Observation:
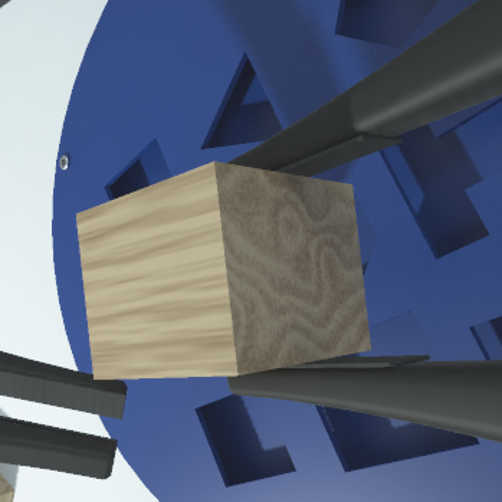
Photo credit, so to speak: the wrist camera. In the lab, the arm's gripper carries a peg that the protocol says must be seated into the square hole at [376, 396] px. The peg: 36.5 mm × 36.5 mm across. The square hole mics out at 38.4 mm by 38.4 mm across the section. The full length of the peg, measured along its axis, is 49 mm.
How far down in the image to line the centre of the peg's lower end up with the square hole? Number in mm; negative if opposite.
+35.8

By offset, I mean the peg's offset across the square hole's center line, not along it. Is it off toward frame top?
Yes

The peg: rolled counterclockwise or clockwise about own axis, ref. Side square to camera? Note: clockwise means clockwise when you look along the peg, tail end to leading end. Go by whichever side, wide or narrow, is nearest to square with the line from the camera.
counterclockwise

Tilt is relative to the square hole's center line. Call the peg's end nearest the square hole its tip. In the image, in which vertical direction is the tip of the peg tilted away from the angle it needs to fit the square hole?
Down

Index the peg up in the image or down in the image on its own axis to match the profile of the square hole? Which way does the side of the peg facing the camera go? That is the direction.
up

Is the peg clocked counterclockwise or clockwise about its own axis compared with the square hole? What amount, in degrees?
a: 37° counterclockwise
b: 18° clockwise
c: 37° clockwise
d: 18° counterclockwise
b

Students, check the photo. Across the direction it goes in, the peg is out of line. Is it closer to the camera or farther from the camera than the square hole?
Closer

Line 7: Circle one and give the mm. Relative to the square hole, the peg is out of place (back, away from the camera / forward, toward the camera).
Forward, toward the camera, 9.9 mm

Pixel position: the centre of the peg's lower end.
[284, 280]

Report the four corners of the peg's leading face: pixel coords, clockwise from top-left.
[214, 223], [352, 184], [371, 350], [229, 358]

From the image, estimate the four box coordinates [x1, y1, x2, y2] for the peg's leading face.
[214, 184, 371, 358]

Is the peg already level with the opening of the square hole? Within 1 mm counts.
no

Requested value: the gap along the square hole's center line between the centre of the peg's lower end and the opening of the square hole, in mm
43.9 mm

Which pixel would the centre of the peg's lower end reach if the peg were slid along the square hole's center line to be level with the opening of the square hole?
[369, 269]

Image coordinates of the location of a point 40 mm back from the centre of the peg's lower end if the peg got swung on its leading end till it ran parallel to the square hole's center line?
[175, 294]
